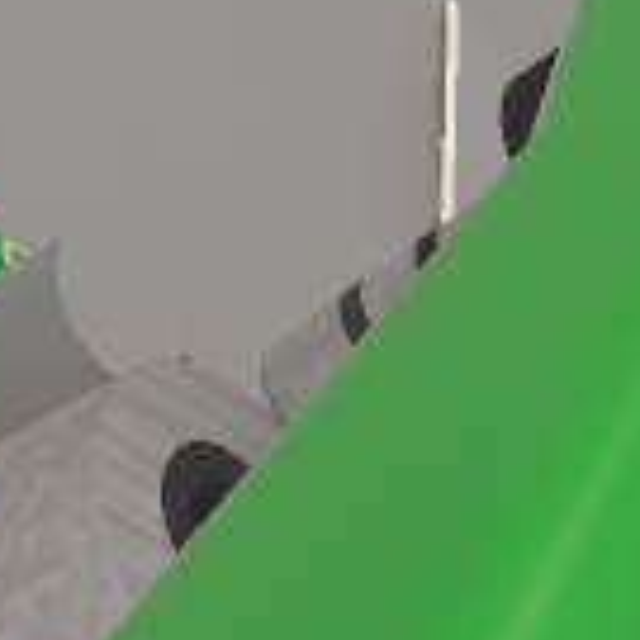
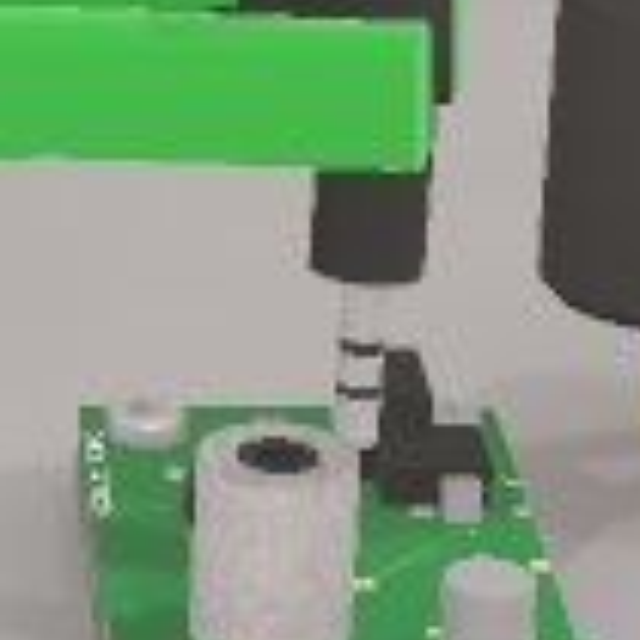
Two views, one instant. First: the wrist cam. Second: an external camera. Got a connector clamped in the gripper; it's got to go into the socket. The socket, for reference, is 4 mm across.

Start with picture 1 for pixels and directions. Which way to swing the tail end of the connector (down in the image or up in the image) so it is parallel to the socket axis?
down
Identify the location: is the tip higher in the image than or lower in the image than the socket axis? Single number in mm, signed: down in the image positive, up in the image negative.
-3.2
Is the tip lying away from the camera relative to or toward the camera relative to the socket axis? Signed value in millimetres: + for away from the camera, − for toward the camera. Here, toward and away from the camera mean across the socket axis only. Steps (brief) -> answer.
Picture 1: tip at (287, 392), socket at (228, 531)
Picture 2: tip at (353, 445), socket at (278, 456)
Let g be the gap along the axis, d the offset away from picture 1's camera, and s the offset downward in picture 1
s ≈ -3.2 mm
In picture 1 it looks 3.8 mm out along the axis: 0.85 g + 0.53 d + 0.01 s = 3.8
In picture 2 it looks 1.2 mm out along the axis: 0.91 g - 0.27 d - 0.32 s = 1.2
Solving: g = 1.6 mm, d = 4.7 mm
Answer: 4.7
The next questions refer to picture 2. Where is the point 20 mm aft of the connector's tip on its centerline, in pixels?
(371, 193)
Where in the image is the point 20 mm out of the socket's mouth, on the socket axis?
(291, 213)
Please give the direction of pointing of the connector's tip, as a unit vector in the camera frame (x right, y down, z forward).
[-0.04, 0.97, 0.25]
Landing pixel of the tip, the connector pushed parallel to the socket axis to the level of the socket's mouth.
(352, 463)
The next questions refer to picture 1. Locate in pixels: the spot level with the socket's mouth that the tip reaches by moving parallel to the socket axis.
(252, 411)
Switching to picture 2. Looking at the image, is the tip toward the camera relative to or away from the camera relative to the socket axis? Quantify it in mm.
toward, 0.6 mm
